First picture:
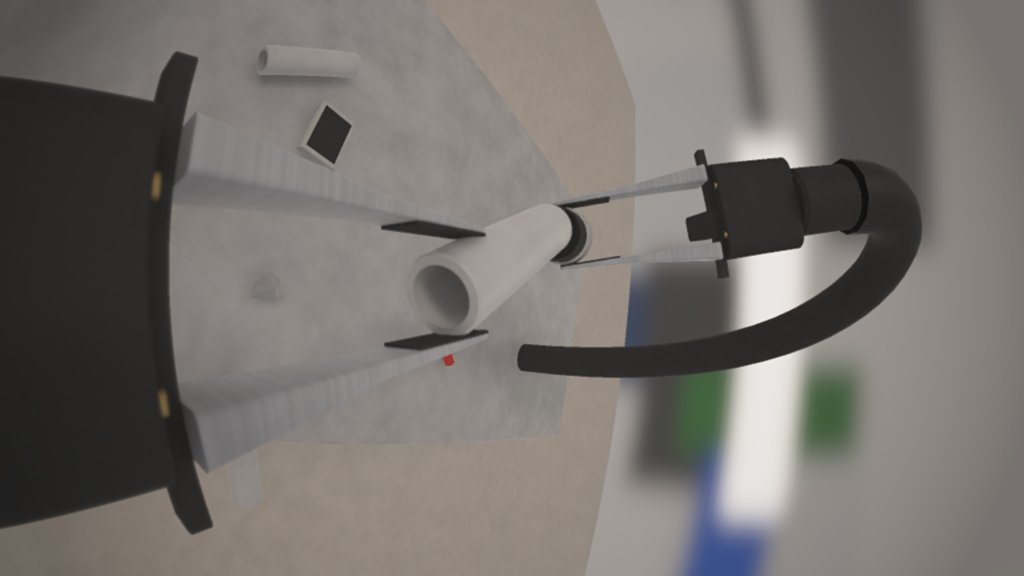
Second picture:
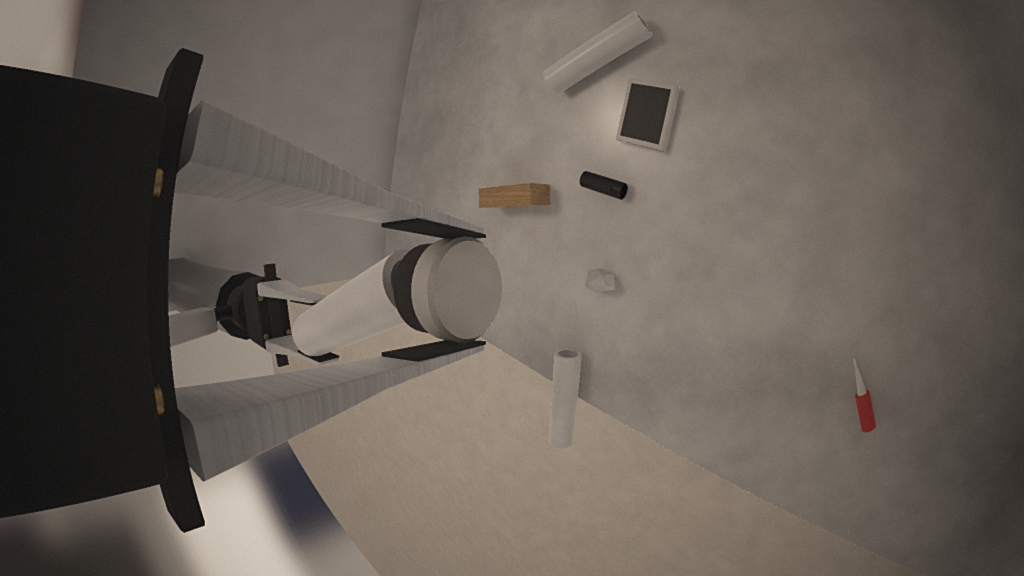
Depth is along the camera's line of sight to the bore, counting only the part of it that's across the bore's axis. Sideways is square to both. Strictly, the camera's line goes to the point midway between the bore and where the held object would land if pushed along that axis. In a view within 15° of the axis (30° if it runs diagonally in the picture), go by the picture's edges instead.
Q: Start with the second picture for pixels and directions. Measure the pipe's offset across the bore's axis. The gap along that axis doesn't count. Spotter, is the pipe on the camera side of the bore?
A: No
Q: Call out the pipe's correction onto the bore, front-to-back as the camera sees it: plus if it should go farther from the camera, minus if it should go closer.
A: -1 mm
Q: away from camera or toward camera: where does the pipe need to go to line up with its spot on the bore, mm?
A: toward camera, 1 mm
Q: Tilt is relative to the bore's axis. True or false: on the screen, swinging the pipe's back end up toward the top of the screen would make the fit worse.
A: False
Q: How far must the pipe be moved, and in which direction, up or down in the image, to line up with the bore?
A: 2 mm down
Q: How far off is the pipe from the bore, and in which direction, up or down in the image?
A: 2 mm up
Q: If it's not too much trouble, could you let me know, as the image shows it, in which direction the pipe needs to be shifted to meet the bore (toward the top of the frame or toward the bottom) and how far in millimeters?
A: Toward the bottom of the frame, 2 mm
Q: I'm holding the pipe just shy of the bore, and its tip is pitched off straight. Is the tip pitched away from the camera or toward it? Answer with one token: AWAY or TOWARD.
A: TOWARD
